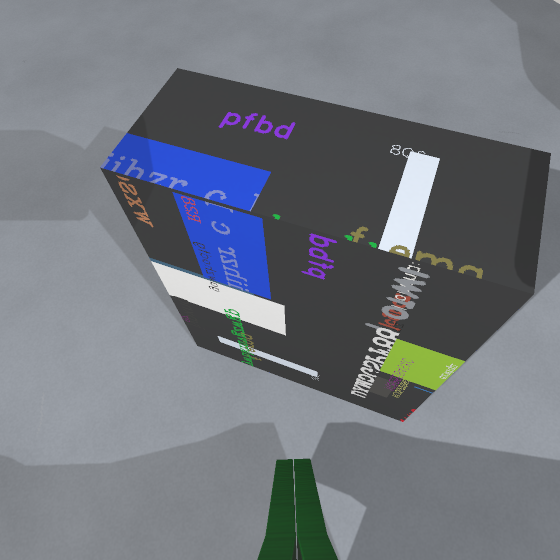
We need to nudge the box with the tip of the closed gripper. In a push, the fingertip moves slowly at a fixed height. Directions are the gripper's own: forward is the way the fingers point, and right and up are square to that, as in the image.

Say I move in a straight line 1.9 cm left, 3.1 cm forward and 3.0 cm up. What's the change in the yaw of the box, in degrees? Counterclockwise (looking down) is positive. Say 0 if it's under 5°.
-15

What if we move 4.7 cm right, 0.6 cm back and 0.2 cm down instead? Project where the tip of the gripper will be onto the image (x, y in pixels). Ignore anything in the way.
[491, 496]

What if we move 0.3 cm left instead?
[283, 478]

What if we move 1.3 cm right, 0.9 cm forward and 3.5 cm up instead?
[339, 336]

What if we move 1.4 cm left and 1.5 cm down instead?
[241, 527]
